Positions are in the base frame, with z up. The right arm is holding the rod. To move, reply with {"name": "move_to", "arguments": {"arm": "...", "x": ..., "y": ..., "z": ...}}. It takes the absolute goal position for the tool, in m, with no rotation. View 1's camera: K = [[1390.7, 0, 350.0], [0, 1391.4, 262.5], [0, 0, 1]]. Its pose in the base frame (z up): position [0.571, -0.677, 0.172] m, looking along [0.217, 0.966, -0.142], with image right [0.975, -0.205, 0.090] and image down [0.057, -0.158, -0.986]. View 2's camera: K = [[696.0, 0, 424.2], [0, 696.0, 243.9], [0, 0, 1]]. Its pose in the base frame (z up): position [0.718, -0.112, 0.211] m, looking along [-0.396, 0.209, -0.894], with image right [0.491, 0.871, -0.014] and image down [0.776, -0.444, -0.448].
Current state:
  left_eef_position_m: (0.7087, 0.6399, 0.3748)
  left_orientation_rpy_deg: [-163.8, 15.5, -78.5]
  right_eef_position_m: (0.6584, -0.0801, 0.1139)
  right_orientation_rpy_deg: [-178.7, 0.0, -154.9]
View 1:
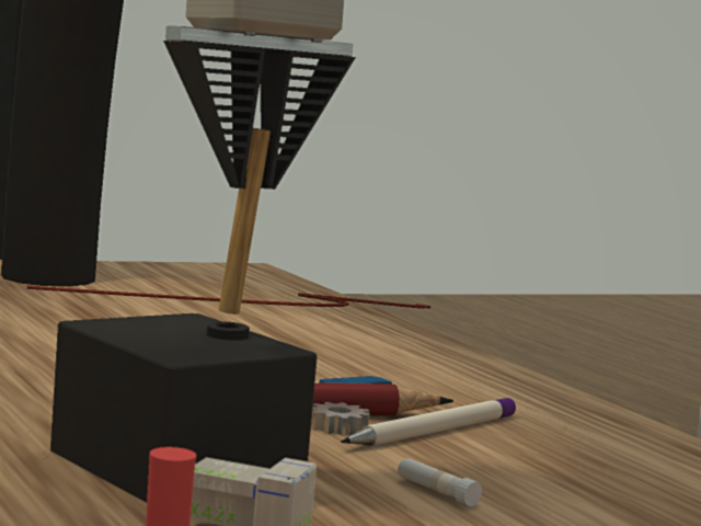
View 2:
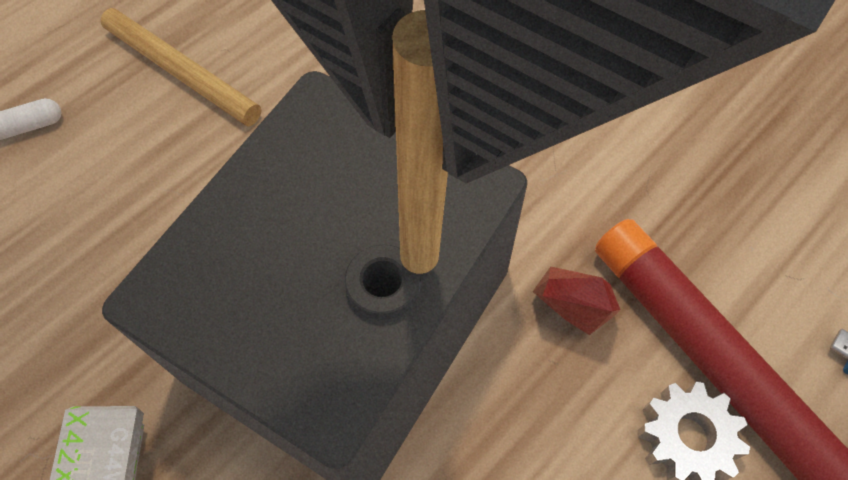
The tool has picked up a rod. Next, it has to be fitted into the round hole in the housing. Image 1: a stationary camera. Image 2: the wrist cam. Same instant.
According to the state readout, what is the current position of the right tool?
(0.6584, -0.0801, 0.1139)

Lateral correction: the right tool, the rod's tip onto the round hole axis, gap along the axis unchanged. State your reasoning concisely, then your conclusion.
Now at (0.6584, -0.0801, 0.1139)
Move by (-0.0011, -0.0100, 0.0000)
x: 0.6584 - 0.0011 = 0.6573
y: -0.0801 - 0.0100 = -0.0901
z: 0.1139 + 0.0000 = 0.1139
Answer: {"name": "move_to", "arguments": {"arm": "right", "x": 0.6573, "y": -0.0901, "z": 0.1139}}

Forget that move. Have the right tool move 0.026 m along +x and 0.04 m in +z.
{"name": "move_to", "arguments": {"arm": "right", "x": 0.6844, "y": -0.0801, "z": 0.1539}}
